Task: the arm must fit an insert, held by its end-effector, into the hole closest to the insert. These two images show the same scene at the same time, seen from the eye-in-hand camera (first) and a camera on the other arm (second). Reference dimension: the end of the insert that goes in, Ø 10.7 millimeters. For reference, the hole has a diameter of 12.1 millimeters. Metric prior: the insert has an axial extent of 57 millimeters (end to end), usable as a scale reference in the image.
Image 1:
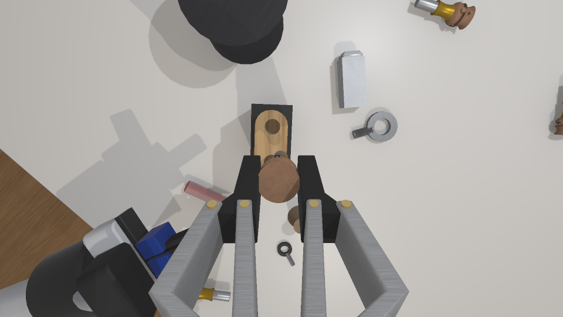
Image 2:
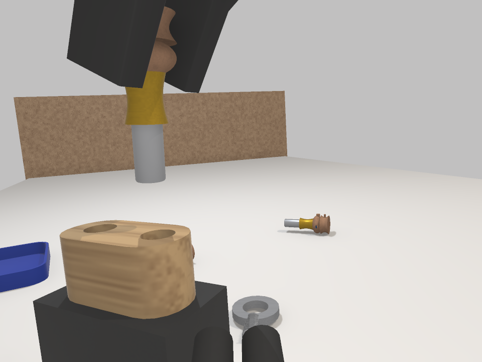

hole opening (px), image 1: [271, 162]
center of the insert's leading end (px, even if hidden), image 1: [280, 157]
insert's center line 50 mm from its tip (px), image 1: [278, 179]
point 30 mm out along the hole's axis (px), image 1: [271, 169]
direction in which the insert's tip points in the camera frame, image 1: [0.02, -0.24, 0.97]
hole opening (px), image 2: [157, 234]
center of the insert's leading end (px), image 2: [150, 180]
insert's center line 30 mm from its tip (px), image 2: [145, 95]
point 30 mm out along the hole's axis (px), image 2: [149, 147]
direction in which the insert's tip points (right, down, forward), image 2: [0.01, 0.98, 0.22]
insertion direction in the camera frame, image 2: [0.06, 0.99, 0.14]
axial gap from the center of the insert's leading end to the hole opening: 17.8 mm
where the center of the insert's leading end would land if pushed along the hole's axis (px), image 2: [155, 227]
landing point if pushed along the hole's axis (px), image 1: [280, 153]
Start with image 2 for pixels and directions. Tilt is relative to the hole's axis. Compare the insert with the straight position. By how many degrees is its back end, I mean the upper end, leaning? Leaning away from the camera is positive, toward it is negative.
-5.2°
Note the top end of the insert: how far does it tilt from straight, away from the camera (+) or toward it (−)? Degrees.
-5.2°
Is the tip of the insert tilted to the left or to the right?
The tip is tilted to the left.
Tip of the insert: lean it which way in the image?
Right
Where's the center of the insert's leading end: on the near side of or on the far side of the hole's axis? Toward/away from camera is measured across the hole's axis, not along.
far side
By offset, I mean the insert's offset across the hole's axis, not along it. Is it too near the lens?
No
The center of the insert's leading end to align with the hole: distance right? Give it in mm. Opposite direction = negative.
0.6
